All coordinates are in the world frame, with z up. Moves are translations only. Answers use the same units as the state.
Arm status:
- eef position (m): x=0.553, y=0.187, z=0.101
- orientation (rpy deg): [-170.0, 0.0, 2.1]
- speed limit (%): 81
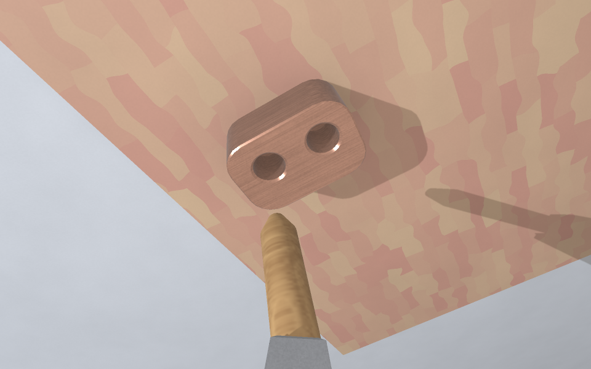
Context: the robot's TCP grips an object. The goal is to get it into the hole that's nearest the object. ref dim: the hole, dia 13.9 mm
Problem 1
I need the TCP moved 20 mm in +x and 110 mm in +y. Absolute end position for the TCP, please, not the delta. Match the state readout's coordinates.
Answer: x=0.573, y=0.297, z=0.101
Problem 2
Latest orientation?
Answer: [-170.0, 0.0, 2.1]
